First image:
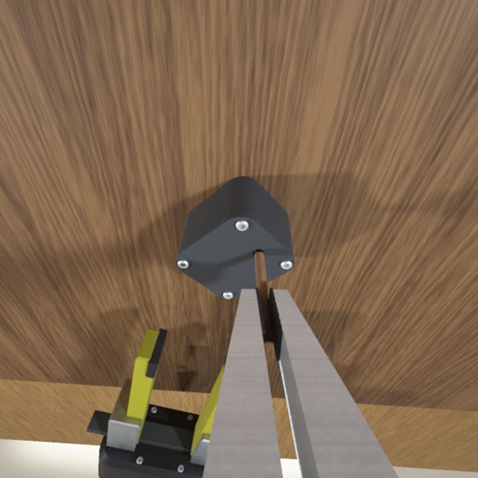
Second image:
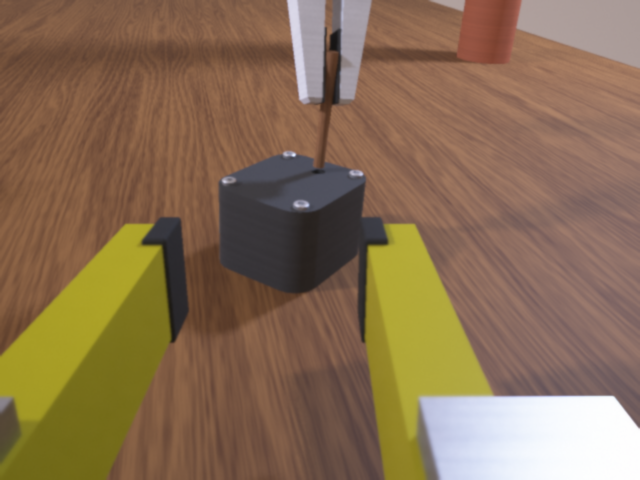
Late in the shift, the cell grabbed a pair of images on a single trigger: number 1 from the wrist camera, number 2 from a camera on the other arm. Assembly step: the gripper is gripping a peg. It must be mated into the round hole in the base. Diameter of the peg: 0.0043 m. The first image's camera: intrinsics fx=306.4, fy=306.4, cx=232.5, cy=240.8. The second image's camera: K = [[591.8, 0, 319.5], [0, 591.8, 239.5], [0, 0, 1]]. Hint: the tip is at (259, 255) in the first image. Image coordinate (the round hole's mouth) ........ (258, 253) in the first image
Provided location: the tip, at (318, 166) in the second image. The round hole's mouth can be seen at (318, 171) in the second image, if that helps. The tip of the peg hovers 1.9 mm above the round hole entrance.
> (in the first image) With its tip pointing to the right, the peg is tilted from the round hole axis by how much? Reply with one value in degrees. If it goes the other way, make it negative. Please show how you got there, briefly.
Tip at (259, 255)
30 mm back along its center line: (264, 312)
If it were straight, that would be at (260, 311)
The difference has a component of 3.9 px to the right
At about 2.64 px/mm, that's 3.9 / 2.64 = 1.5 mm
Its back end leans asin(1.5 / 30) = 3° that way, so its tip points to the left
Final answer: -3
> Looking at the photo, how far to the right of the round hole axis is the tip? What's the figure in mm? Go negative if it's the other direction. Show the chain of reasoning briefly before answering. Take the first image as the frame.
Tip at (259, 255), round hole at (258, 253)
Gap along the axis ≈ 1.9 mm
Pushed straight in, it lands at (259, 252)
Its miss has a component of 0.7 px to the right
Scale that way ≈ 2.2 px/mm
Offset = 0.7 / 2.2 = 0.3 mm
Final answer: 0.3
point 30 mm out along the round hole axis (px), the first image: (259, 308)
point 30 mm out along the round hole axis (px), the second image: (323, 94)
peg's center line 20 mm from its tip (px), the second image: (324, 115)
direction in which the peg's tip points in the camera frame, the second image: [-0.11, 0.88, 0.46]
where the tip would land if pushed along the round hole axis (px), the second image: (318, 170)
